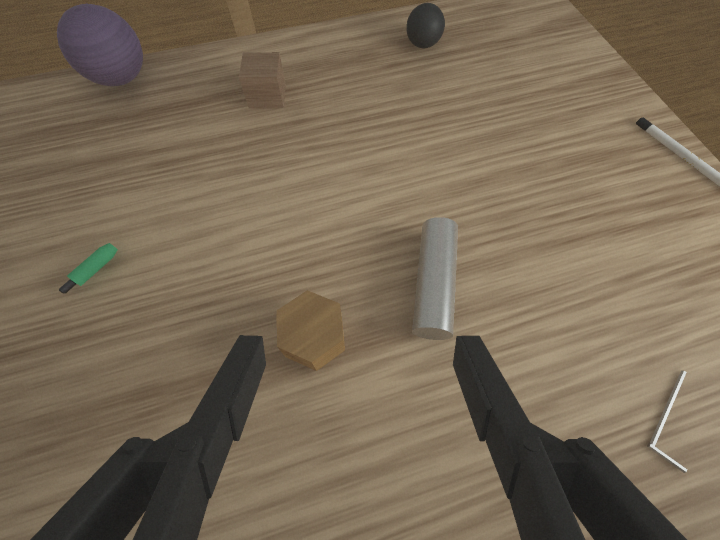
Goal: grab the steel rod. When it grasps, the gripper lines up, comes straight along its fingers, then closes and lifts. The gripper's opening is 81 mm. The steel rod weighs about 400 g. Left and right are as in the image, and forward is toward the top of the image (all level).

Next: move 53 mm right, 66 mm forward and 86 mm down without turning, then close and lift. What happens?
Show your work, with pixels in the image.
Open fingertips: (377, 287) and (490, 287)
Their height above the table: 16 mm
Way in: clear.
The fingers overlap it by 26 mm from their tips.
Width at the pads: 28 mm
Once gripped, the pads press on it about 10° from head-on.
Weight: about 400 g
Center of mass: (436, 277)
The pads can hold that.
Answer: It's held firmly, and lifts cleanly.
